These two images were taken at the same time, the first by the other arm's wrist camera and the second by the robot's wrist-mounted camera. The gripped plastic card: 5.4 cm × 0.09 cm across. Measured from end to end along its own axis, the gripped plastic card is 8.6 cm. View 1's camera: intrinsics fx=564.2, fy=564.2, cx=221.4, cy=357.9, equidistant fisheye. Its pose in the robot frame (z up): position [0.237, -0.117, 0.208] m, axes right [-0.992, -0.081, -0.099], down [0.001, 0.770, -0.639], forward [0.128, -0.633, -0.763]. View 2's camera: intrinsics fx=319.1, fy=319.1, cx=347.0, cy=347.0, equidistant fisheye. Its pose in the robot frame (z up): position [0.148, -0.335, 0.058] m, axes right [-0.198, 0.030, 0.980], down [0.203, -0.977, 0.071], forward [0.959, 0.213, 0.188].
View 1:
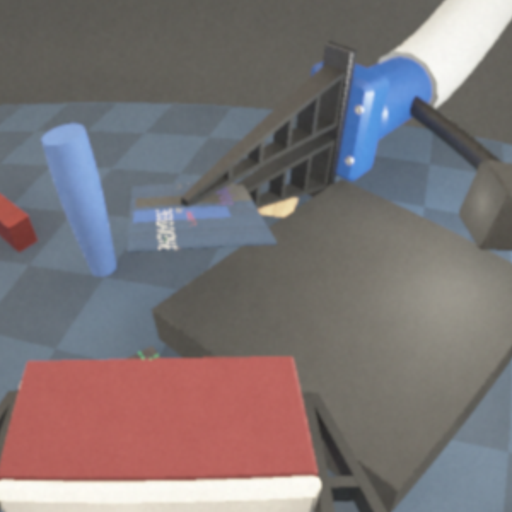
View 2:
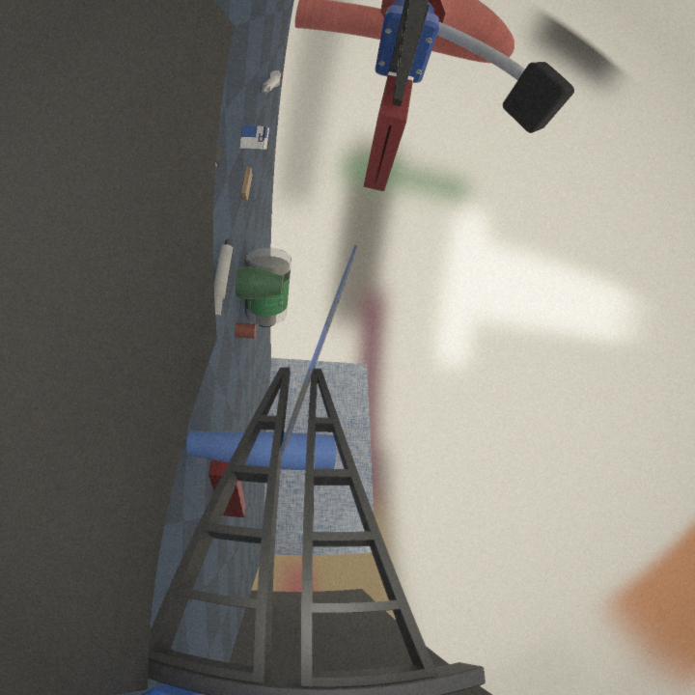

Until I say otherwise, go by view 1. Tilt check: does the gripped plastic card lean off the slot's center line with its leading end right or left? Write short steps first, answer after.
Leading end at (202, 247)
50 mm back along its center line: (192, 205)
If it were straight, that would be at (199, 189)
The difference has a component of 7.3 px left
At about 2.3 px/mm, that's 7.3 / 2.3 = 3.2 mm
Its rear end leans asin(3.2 / 50) = 4° that way, so its leading end points right
Answer: Right
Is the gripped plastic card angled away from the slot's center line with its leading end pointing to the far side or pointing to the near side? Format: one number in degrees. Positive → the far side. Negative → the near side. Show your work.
Leading end at (202, 247)
50 mm back along its center line: (192, 205)
If it were straight, that would be at (199, 189)
The difference has a component of 15.5 px to the far side
At about 2.05 px/mm, that's 15.5 / 2.05 = 7.6 mm
Its rear end leans asin(7.6 / 50) = 9° that way, so its leading end points to the near side
Answer: -9
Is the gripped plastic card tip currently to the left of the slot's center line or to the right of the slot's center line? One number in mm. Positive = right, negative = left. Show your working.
Leading end at (202, 247), slot at (159, 379)
Gap along the axis ≈ 72.1 mm
Pushed straight in, it lands at (210, 390)
Its miss has a component of 51.3 px right
Scale that way ≈ 3.92 px/mm
Offset = 51.3 / 3.92 = 13.1 mm
Answer: +13.1
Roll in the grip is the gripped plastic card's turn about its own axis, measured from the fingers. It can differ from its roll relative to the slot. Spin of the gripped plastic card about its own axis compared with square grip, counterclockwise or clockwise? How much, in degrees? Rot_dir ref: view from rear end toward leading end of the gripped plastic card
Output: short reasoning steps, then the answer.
Across its leading end, its midline runs from (131, 251) to (273, 243)
Square in the fingers, that would run from (131, 252) to (273, 243)
So it's rolled about 1° counterclockwise
Answer: 1° counterclockwise
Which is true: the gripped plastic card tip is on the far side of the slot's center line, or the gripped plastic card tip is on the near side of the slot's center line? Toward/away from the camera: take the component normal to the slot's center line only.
Far side
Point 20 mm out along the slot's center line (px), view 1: (161, 329)
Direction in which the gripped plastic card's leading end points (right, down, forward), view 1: [0.12, 0.54, -0.83]
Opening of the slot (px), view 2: (381, 158)
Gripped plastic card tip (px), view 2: (350, 264)
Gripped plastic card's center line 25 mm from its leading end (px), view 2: (330, 319)
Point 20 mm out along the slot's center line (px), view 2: (376, 185)
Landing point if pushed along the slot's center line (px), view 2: (377, 141)
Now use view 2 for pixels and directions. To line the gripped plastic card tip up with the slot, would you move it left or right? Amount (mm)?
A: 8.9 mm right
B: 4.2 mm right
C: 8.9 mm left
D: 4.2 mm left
B
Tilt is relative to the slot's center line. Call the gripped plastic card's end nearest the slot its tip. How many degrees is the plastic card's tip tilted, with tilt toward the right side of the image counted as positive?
9°
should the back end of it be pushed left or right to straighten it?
right
